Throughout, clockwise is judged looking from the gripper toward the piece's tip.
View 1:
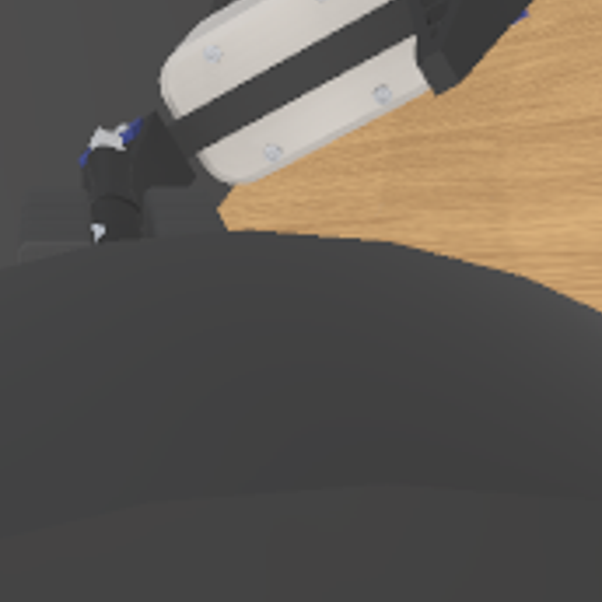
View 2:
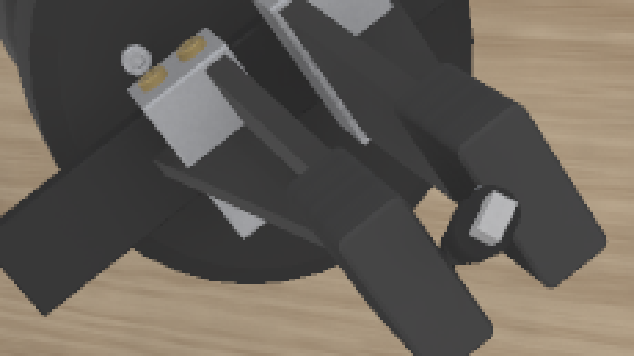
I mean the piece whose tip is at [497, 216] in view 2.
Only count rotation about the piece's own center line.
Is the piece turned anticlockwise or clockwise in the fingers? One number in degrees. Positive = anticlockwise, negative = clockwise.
-26
